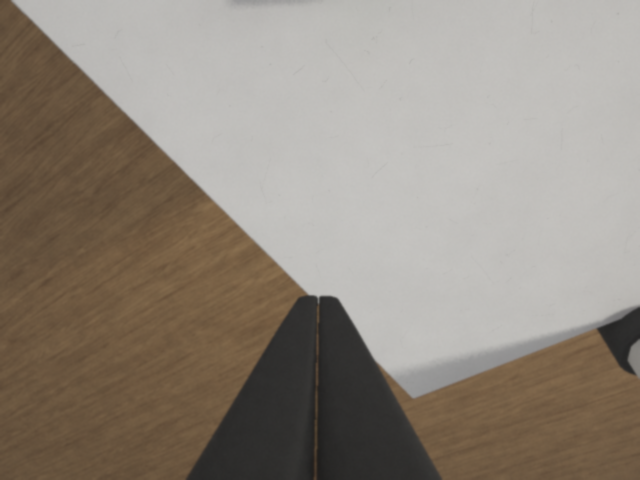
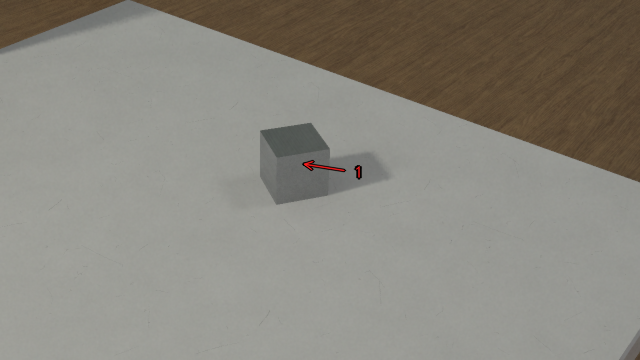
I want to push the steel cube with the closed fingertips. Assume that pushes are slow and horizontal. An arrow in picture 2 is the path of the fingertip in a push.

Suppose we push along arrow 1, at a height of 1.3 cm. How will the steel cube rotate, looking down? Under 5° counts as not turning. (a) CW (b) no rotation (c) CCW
c
